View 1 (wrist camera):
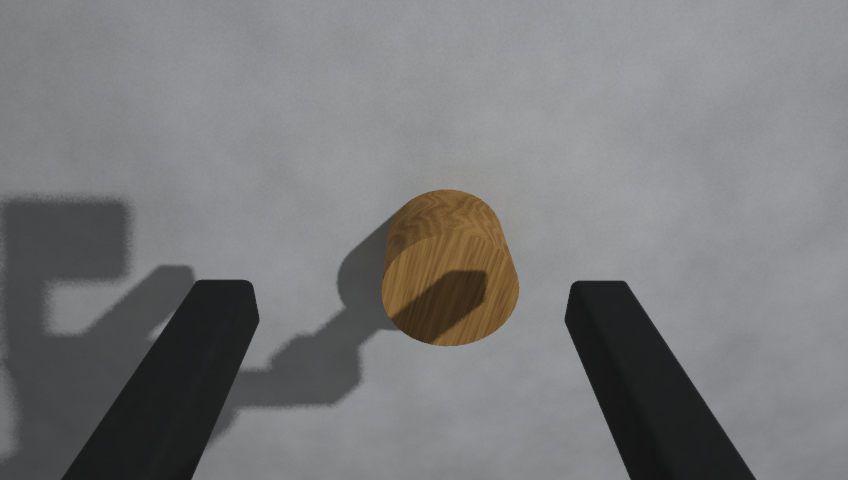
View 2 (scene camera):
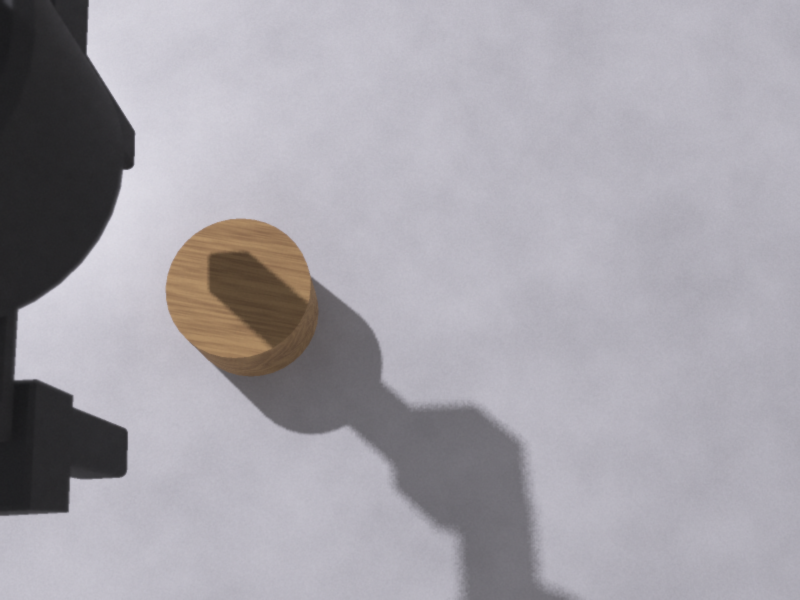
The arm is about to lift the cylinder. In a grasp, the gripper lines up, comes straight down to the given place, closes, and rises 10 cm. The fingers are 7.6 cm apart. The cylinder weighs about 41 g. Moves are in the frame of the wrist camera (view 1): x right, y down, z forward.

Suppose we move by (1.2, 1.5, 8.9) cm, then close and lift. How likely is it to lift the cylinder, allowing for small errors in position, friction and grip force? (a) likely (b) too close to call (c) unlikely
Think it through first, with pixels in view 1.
Open fingertips: (355, 310) and (533, 310)
Their height above the table: 1.2 cm
Way in: clear.
The fingers overlap it by 2.5 cm from their tips.
They meet a corner or a slope.
That's too steep for friction to hold.
Answer: c
